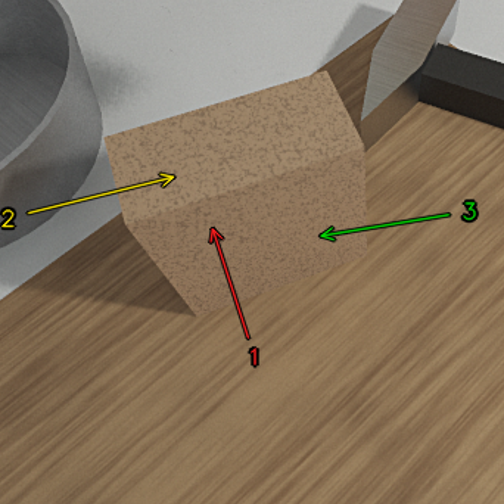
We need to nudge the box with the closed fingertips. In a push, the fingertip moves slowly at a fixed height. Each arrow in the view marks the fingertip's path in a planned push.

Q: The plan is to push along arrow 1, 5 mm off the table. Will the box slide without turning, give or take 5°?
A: No.

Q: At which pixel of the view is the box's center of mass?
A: (255, 205)

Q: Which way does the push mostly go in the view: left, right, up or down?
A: up

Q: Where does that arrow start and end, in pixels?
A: From (248, 338) to (212, 229)
